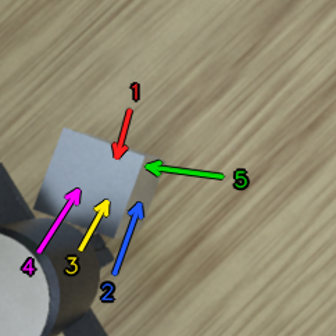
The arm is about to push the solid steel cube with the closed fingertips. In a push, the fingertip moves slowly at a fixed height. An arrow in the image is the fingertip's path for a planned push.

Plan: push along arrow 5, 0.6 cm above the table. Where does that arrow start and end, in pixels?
From (221, 176) to (148, 166)

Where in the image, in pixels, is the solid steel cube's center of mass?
(106, 182)

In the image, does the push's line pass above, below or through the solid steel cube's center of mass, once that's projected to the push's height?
Above it

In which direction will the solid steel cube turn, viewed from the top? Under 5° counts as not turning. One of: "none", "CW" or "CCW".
CCW
